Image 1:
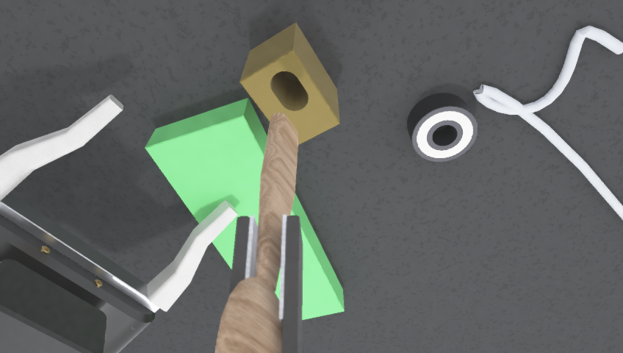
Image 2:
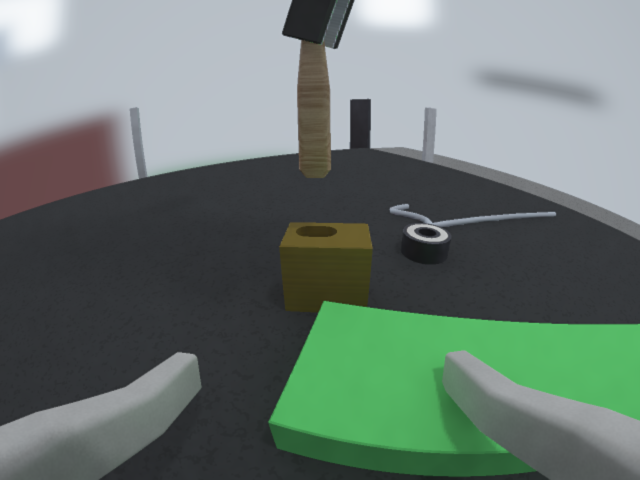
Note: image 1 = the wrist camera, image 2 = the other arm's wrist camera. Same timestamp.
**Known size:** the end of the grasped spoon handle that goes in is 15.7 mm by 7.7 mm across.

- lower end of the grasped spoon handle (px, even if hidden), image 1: (285, 123)
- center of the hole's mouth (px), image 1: (289, 91)
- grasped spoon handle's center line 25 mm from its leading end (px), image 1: (281, 155)
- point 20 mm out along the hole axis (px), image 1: (287, 111)
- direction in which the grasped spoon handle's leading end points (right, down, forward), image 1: [0.01, -0.60, 0.80]
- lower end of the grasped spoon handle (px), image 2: (315, 177)
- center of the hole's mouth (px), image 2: (316, 231)
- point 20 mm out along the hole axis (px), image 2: (315, 195)
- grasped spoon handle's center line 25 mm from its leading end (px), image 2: (314, 127)
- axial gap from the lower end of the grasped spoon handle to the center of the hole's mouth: 29.8 mm
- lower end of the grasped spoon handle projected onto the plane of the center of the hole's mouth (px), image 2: (316, 231)
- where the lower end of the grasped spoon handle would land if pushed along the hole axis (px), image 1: (288, 92)
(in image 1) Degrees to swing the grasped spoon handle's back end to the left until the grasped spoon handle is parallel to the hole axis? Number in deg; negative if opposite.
0
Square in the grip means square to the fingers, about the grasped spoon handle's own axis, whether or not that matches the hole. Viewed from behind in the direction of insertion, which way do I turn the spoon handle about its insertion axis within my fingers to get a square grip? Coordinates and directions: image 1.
Clockwise
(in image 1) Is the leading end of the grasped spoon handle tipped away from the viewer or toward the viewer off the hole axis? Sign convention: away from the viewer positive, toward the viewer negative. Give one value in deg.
0
